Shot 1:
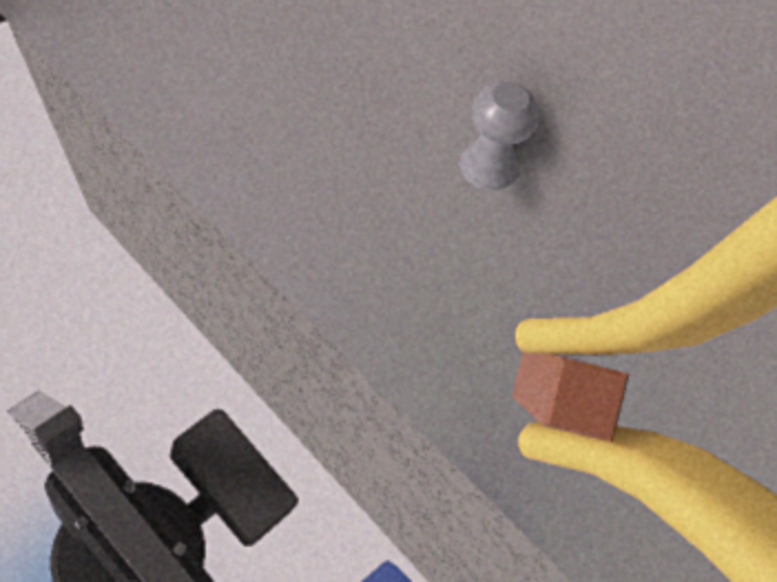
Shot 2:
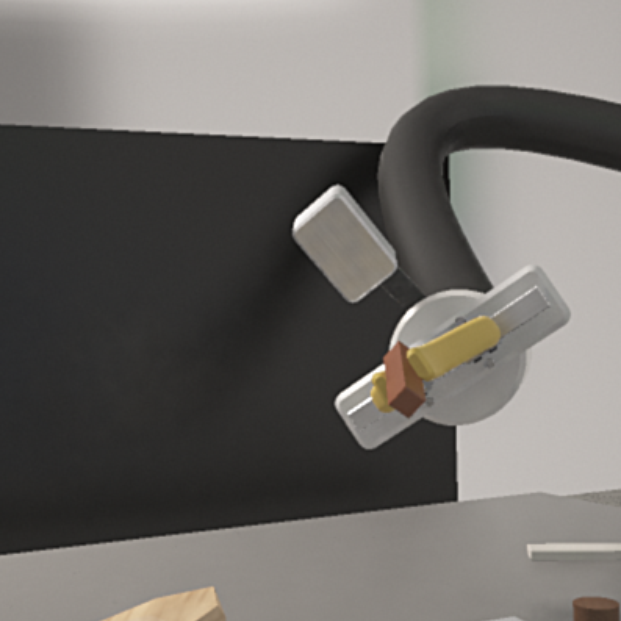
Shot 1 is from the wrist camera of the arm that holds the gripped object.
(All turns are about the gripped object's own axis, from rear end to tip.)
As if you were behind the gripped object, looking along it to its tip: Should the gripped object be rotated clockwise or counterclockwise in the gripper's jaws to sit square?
counterclockwise

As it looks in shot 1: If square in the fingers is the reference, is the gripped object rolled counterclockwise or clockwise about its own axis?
clockwise

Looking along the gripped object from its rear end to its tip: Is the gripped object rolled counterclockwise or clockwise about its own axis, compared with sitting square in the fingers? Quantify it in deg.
15° clockwise
